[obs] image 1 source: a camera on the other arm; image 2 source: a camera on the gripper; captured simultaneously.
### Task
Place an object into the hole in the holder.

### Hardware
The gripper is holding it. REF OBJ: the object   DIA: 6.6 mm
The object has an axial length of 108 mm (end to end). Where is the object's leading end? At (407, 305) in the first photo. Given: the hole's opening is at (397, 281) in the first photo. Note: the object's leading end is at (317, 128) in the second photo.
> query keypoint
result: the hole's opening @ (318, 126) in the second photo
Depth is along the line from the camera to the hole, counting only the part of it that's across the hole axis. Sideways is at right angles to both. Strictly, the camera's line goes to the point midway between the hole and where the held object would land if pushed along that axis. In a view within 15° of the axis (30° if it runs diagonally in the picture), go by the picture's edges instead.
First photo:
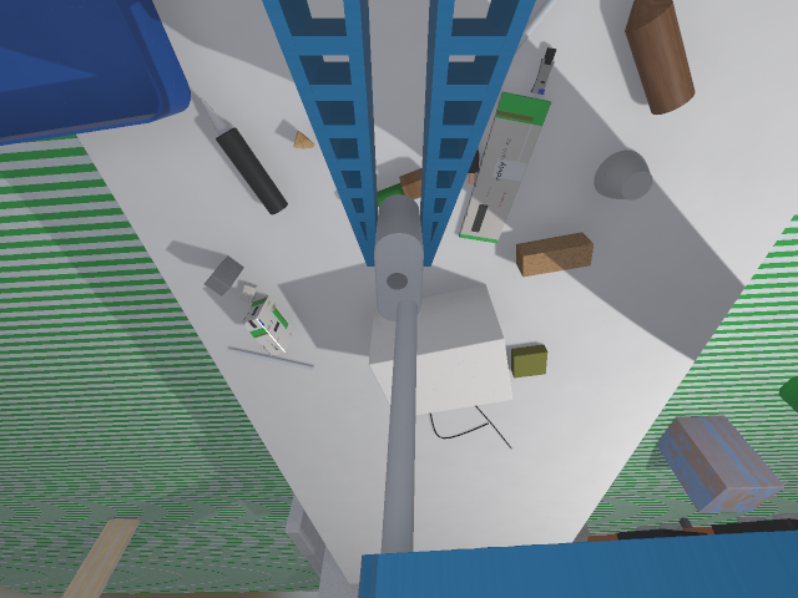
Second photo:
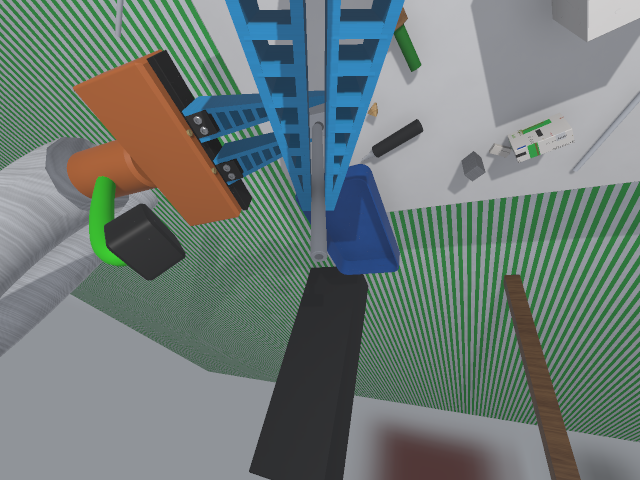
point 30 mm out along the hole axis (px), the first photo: (396, 347)
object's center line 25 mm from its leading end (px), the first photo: (404, 377)
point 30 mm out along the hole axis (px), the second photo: (309, 148)
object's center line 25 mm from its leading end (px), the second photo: (317, 147)
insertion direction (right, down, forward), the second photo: [0.19, -0.73, 0.65]
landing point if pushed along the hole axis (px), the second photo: (320, 121)
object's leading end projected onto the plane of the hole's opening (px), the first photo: (406, 285)

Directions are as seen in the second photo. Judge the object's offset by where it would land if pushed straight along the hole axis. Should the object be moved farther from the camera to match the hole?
Yes

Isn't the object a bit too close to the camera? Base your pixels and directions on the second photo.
Yes

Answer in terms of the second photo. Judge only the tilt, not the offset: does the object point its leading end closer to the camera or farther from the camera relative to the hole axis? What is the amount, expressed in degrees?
5 degrees farther

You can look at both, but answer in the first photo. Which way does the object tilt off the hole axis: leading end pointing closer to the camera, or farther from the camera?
closer

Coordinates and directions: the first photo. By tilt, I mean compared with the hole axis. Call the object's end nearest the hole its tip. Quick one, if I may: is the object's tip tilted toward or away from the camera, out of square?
Toward

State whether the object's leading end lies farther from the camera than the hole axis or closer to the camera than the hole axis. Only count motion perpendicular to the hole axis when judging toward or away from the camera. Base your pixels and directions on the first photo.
farther

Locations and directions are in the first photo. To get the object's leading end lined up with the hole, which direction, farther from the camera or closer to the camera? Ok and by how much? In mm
2 mm closer
